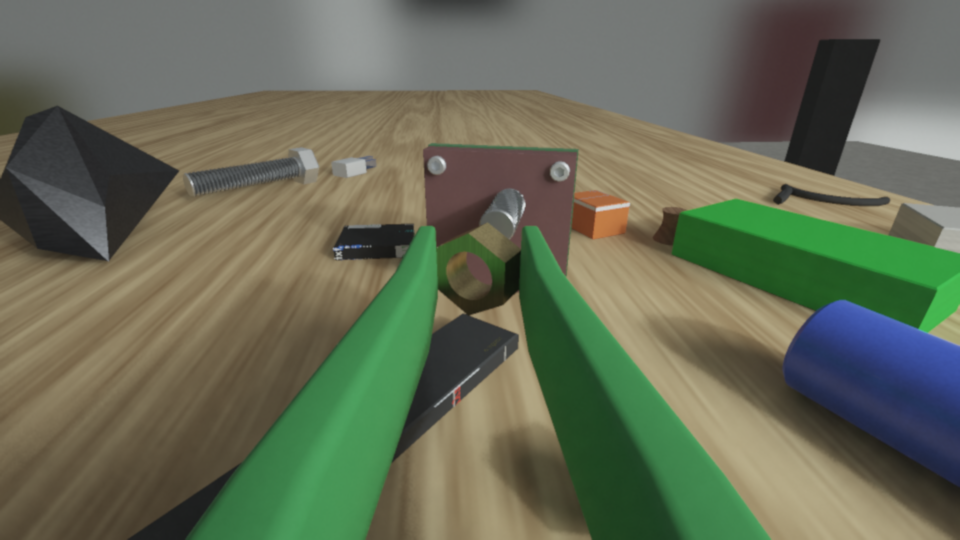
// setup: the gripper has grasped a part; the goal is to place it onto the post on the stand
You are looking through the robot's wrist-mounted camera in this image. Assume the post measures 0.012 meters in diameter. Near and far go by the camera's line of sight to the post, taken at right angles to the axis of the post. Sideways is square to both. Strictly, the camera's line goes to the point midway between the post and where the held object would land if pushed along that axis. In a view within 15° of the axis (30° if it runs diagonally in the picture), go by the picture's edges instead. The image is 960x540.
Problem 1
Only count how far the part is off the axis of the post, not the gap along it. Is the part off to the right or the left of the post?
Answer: It's off to the right.

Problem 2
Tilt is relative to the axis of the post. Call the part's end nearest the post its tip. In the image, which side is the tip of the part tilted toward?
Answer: Right

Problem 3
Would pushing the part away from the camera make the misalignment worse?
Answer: No

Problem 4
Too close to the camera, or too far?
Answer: Too close.

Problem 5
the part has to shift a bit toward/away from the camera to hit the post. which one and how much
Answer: away, 1.4 mm
